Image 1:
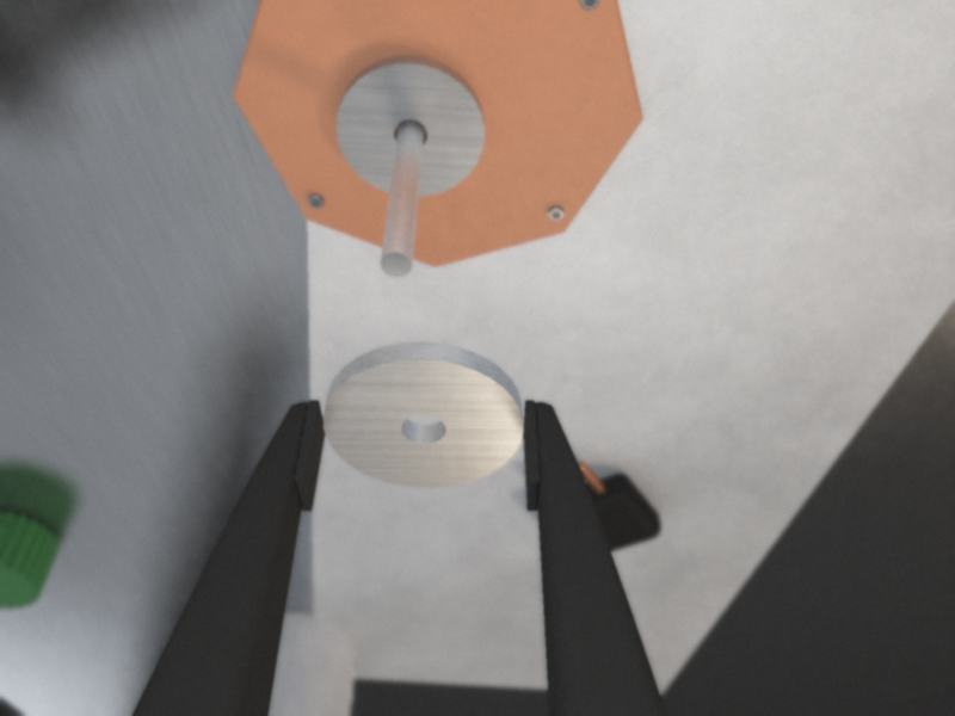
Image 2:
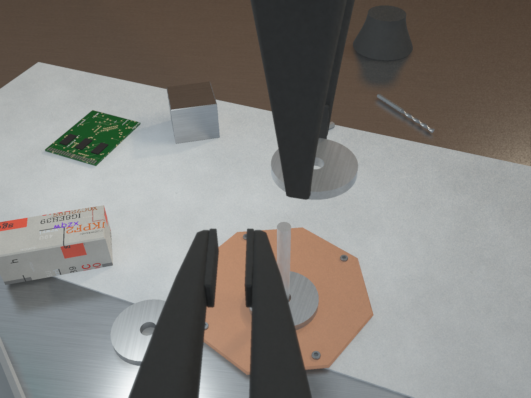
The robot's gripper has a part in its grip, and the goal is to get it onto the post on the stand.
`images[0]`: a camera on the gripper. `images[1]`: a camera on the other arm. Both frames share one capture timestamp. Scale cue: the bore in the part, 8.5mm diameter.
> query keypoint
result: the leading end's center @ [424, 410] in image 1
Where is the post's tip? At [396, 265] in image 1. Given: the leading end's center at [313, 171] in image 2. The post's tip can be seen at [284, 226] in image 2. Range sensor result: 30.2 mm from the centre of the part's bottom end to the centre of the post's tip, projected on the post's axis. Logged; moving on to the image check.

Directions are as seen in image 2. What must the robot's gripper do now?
Shift the part 12.8 mm left and 4.6 mm towards the camera. Then guide it straight on.
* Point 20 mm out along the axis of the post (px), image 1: [388, 330]
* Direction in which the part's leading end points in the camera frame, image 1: [0.00, -0.71, 0.70]
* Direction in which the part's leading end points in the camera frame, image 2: [0.01, 0.75, 0.67]
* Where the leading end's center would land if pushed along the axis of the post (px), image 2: [311, 220]
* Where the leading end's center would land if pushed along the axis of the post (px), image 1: [431, 306]

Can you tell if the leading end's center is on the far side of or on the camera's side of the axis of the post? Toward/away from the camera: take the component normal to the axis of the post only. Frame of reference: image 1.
Far side

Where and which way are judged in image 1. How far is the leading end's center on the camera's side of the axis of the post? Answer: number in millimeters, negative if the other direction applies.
-10.8
